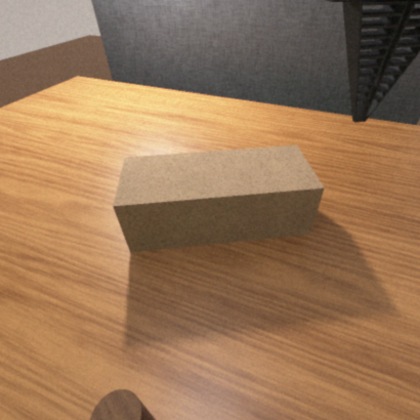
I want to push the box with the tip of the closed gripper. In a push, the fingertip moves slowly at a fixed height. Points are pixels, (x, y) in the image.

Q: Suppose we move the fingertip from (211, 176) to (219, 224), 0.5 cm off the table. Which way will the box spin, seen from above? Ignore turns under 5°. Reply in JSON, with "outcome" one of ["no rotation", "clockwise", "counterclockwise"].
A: {"outcome": "no rotation"}
